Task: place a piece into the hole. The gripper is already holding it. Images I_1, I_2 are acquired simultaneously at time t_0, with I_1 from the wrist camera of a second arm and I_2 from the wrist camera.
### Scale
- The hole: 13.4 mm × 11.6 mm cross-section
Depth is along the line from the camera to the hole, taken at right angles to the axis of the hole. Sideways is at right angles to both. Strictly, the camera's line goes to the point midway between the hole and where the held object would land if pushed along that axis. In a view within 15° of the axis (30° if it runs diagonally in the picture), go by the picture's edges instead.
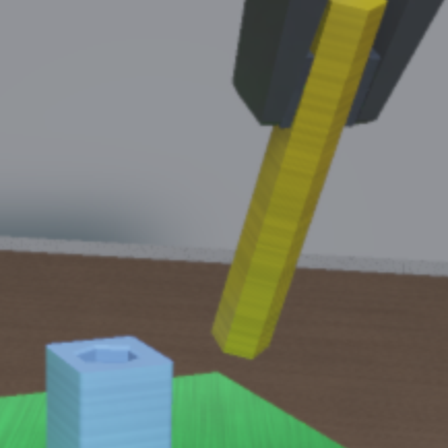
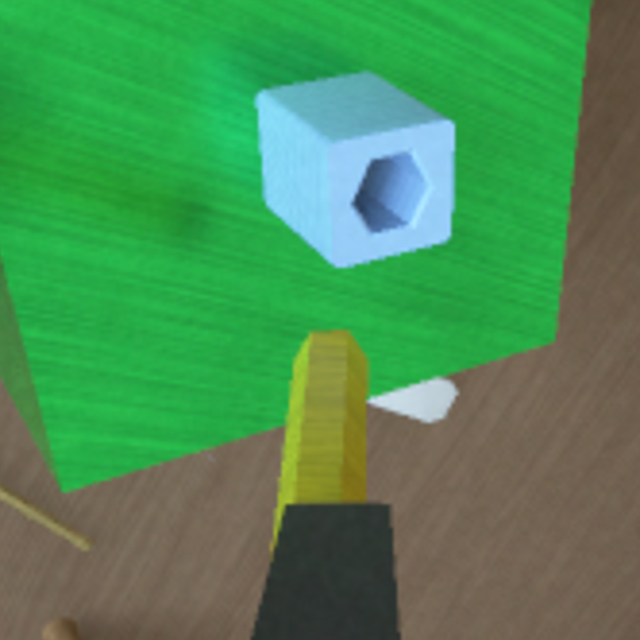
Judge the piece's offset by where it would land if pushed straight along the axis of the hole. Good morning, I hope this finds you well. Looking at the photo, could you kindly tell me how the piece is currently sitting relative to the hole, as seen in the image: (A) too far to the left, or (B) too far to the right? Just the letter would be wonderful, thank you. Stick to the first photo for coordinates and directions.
B
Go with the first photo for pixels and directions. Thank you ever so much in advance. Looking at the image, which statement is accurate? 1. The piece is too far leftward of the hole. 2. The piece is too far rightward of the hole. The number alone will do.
2
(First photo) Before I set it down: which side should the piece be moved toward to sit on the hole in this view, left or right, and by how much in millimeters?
Left, 26.4 millimeters
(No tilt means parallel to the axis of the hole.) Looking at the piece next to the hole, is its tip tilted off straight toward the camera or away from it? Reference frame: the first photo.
Its tip is tilted off away from the camera.
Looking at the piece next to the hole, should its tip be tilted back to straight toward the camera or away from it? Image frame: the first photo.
Its tip should be tilted back toward the camera.
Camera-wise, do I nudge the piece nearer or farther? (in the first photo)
farther
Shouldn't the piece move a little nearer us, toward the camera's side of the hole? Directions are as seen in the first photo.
No
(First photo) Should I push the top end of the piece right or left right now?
Left
